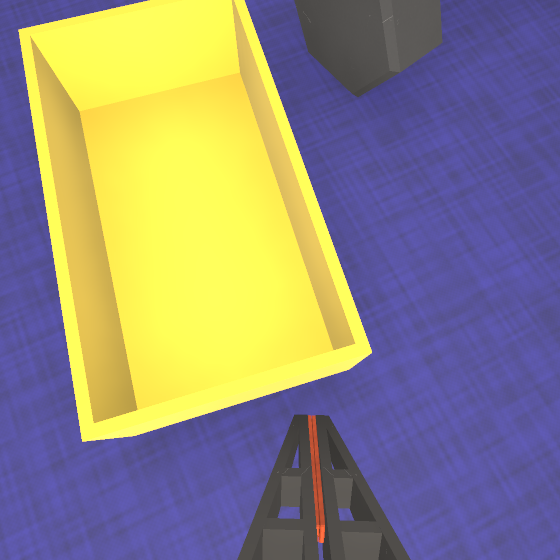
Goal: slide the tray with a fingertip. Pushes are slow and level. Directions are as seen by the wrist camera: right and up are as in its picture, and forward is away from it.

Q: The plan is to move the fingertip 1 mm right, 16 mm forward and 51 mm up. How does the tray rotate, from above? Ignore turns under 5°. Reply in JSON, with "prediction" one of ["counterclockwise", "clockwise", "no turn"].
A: {"prediction": "counterclockwise"}

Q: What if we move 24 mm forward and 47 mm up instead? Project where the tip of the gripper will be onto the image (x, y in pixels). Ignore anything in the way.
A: [306, 283]
